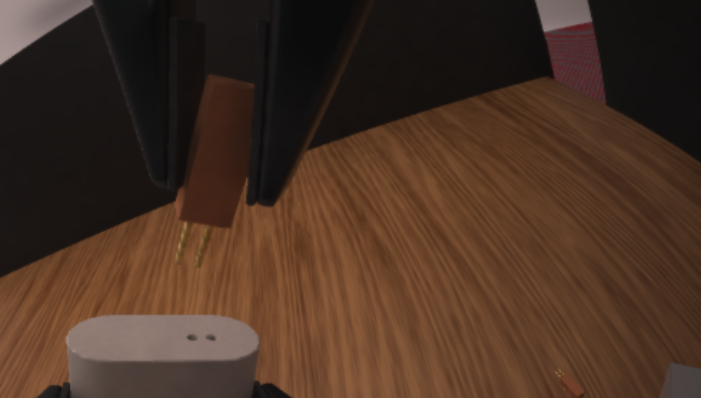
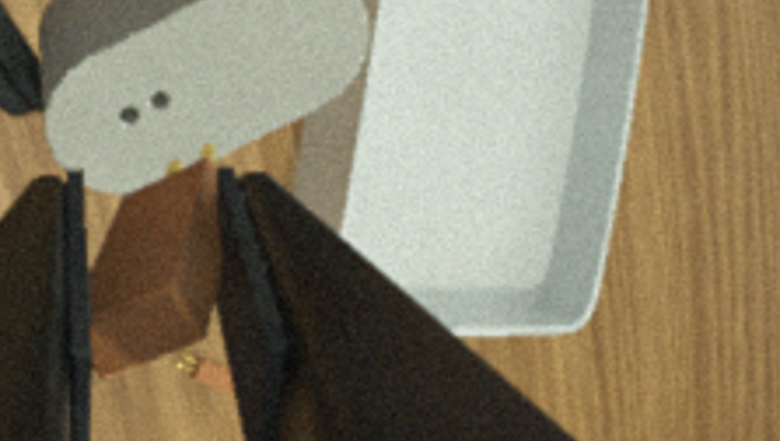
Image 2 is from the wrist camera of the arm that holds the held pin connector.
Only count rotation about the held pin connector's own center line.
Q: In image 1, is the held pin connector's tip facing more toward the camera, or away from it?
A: Away
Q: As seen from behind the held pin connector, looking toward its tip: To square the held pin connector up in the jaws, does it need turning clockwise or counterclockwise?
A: Clockwise
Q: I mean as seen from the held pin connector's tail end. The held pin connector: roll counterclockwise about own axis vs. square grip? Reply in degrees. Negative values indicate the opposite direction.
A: 31
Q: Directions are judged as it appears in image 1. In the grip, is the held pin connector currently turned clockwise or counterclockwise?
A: Counterclockwise
